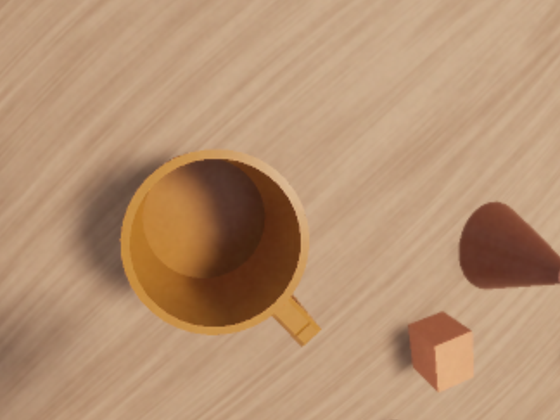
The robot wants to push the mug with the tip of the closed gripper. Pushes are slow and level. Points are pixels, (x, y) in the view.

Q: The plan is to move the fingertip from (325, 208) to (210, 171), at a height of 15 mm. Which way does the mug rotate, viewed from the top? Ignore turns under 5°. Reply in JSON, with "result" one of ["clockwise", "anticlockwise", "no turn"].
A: {"result": "anticlockwise"}
